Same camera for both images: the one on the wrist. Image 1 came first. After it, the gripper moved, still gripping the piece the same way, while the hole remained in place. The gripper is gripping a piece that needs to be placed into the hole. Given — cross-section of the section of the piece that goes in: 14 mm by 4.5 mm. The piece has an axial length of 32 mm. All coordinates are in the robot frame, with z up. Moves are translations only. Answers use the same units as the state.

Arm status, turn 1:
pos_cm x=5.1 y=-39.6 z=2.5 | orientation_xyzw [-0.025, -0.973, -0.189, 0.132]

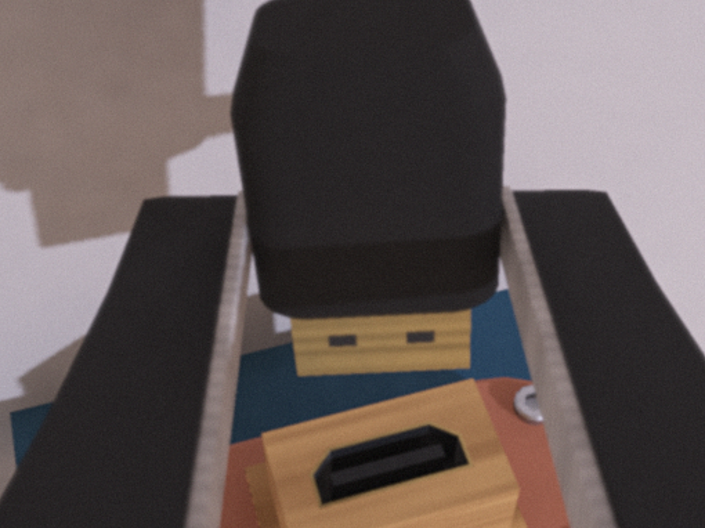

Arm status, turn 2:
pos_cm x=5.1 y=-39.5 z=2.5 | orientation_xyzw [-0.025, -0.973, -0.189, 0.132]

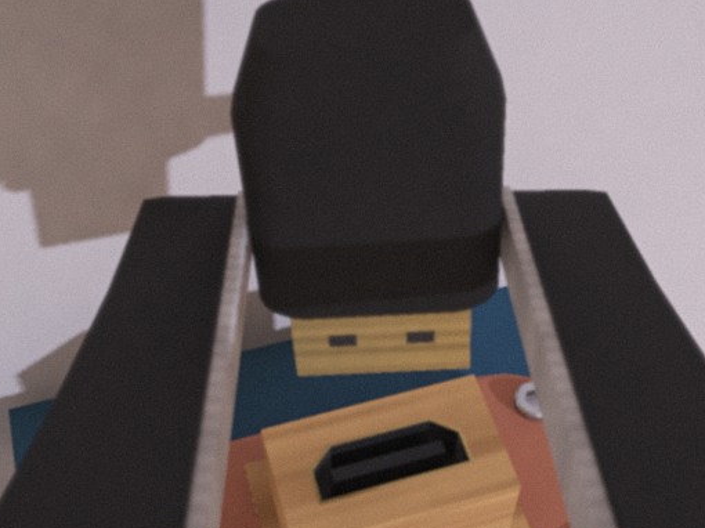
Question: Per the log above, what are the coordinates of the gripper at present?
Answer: x=5.1 y=-39.5 z=2.5
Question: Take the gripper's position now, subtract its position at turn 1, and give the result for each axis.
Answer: x=0.0 y=0.1 z=0.0
